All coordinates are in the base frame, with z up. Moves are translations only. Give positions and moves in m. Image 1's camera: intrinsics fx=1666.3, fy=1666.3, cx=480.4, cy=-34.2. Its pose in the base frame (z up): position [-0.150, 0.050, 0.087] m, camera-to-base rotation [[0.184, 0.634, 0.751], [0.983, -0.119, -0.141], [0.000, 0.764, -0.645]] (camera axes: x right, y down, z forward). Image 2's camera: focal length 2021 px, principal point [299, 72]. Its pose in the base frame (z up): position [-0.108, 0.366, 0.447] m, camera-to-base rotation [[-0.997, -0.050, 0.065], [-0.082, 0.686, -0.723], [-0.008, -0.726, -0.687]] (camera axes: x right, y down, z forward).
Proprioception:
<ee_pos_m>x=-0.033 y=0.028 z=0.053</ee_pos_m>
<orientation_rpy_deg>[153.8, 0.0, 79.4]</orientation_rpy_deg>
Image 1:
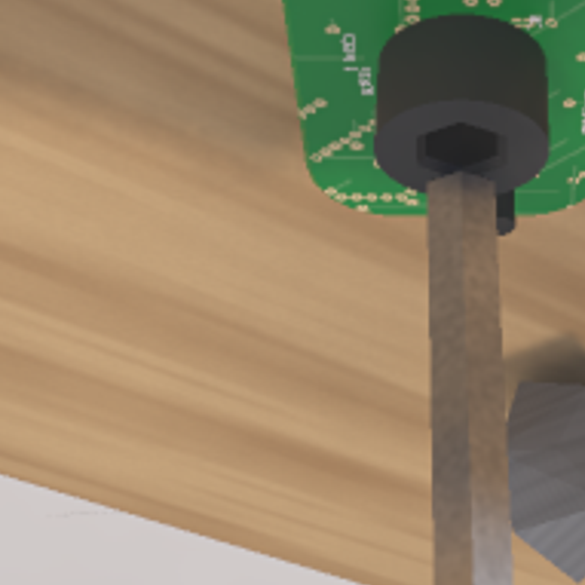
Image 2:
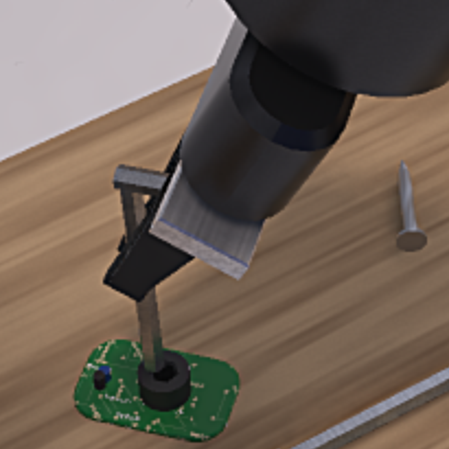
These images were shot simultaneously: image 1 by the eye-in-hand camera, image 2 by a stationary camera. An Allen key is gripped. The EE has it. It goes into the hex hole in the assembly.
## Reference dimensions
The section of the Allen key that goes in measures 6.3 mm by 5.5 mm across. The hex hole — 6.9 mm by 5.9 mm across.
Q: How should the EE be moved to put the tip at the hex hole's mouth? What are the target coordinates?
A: x=-0.036 y=0.029 z=0.051
